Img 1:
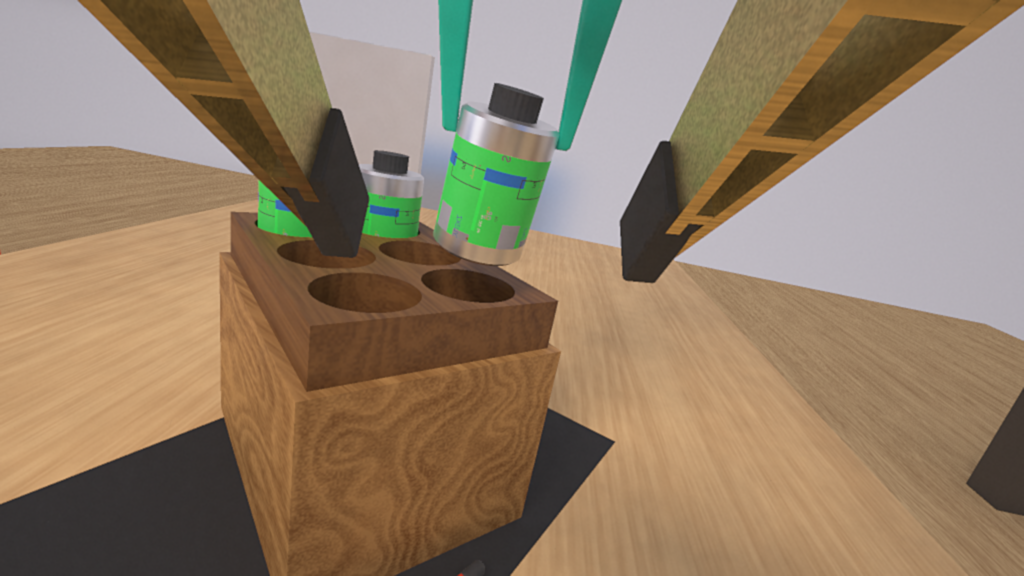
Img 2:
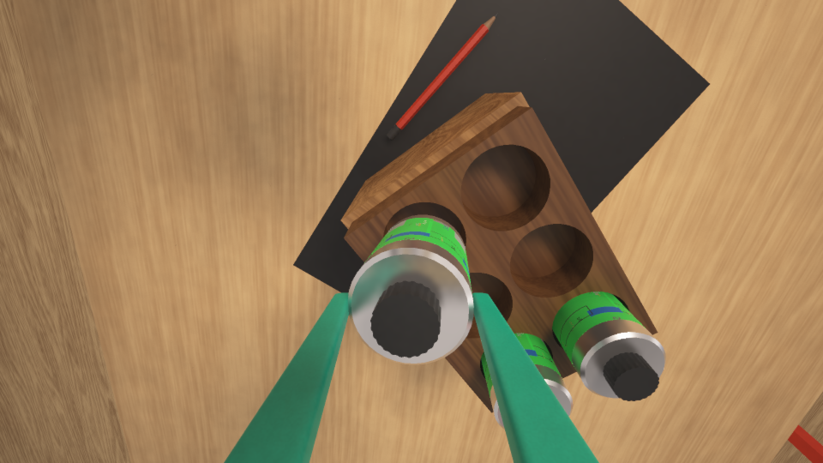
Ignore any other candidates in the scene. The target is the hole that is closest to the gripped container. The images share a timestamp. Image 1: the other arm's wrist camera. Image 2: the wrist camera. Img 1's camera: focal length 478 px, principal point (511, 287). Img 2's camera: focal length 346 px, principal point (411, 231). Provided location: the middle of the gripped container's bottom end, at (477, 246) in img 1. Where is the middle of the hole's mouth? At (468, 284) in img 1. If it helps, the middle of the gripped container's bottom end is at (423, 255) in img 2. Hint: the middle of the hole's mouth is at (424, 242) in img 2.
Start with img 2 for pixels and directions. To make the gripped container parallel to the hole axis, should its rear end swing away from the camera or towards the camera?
Away
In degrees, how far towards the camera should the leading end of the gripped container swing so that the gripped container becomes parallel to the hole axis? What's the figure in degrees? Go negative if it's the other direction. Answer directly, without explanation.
8
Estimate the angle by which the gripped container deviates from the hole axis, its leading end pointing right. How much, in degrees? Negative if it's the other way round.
5
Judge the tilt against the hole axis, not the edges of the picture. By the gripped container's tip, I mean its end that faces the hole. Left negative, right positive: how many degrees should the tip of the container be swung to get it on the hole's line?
-5°
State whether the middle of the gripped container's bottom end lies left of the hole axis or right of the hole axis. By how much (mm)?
1.1 mm left
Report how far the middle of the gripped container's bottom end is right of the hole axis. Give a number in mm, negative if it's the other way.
-1.1
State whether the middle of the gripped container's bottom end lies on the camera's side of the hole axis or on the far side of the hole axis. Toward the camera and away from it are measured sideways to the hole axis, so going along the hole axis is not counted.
Camera's side
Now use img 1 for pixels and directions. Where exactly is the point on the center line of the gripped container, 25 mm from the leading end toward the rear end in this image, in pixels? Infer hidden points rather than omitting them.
(488, 204)
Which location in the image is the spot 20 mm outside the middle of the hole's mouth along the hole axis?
(474, 251)
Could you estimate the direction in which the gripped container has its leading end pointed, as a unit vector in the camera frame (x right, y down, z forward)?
[-0.27, 0.86, 0.43]
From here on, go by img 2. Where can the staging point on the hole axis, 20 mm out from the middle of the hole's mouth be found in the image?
(425, 255)
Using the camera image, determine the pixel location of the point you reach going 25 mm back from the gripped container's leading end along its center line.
(419, 270)
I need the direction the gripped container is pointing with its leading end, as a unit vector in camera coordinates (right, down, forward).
[0.11, -0.23, 0.97]
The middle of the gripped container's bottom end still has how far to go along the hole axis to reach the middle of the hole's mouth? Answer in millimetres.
23.2 mm
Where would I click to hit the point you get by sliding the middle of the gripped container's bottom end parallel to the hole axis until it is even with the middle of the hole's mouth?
(422, 240)
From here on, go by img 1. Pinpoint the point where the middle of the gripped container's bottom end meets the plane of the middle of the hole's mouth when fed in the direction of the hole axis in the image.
(470, 285)
